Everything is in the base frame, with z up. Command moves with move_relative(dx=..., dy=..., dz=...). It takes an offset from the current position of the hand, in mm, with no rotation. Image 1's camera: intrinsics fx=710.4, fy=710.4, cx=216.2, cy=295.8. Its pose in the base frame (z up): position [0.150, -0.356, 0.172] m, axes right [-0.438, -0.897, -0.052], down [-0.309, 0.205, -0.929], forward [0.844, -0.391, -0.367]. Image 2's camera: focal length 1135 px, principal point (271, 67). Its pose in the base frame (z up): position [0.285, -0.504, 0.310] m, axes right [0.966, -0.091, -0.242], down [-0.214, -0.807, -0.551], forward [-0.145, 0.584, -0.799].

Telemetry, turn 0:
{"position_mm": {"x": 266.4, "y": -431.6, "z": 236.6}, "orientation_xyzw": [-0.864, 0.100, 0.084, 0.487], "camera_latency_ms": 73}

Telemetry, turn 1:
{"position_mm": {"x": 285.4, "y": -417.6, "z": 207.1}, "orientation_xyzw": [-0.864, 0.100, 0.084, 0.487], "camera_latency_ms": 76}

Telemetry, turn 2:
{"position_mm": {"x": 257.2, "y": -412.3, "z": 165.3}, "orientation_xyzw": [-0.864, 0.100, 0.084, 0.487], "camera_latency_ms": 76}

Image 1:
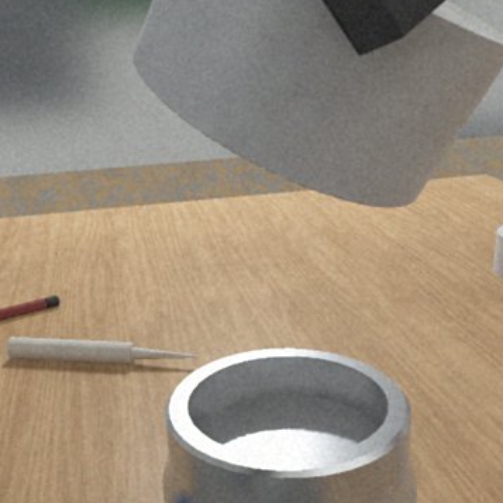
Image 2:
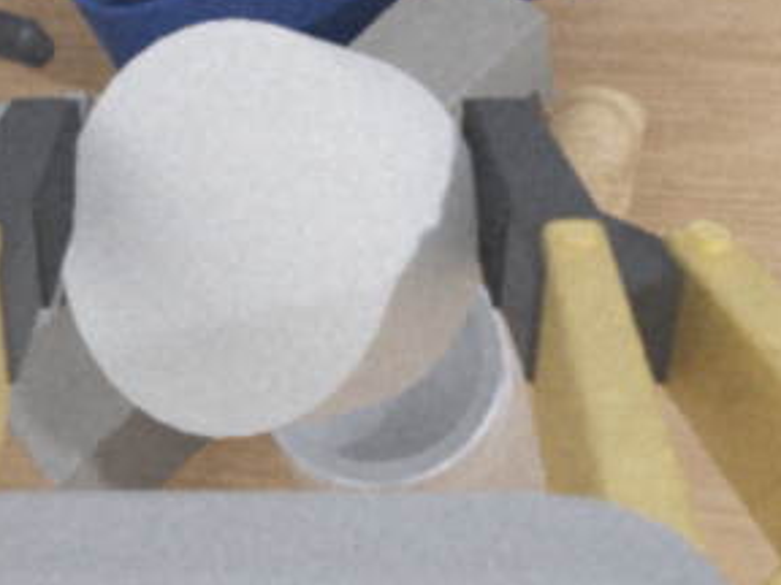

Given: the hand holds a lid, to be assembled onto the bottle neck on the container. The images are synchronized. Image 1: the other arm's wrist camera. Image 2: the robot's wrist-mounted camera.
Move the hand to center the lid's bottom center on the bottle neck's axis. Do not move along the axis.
move_relative(dx=-0.3, dy=0.0, dz=0.0)

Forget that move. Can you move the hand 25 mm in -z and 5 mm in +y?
move_relative(dx=0.0, dy=5.0, dz=-25.0)

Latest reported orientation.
[-0.864, 0.100, 0.084, 0.487]
